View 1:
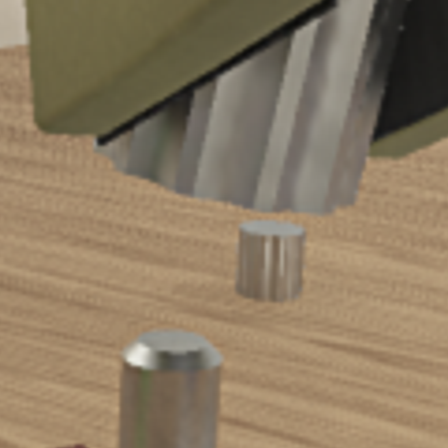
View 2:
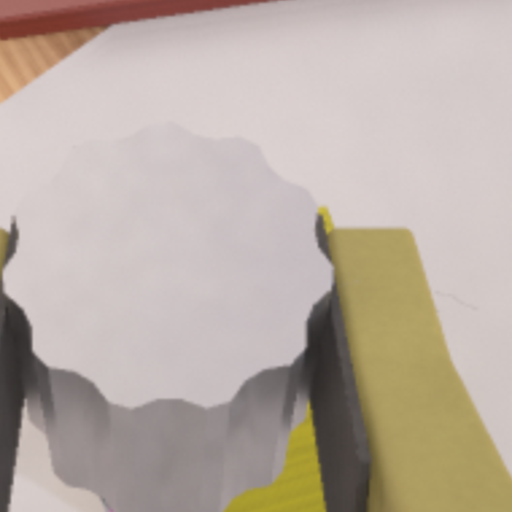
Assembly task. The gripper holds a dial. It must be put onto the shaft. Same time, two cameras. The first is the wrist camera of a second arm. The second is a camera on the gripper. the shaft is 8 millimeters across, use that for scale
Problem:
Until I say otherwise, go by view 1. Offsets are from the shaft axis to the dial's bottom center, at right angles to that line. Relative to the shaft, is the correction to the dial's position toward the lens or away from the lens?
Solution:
Toward the lens
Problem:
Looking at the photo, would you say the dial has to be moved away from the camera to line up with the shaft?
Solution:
No
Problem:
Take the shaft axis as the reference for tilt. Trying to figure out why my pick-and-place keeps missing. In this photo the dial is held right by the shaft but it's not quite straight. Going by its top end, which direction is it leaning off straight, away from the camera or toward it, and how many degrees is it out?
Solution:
Toward the camera, 2°
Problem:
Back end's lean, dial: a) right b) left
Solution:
a
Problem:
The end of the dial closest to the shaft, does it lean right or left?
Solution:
It leans left.
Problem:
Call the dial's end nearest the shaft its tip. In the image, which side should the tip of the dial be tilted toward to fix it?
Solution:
Right
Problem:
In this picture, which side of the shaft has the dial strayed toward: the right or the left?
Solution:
It has strayed toward the right.
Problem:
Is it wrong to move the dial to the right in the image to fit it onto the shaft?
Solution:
Yes
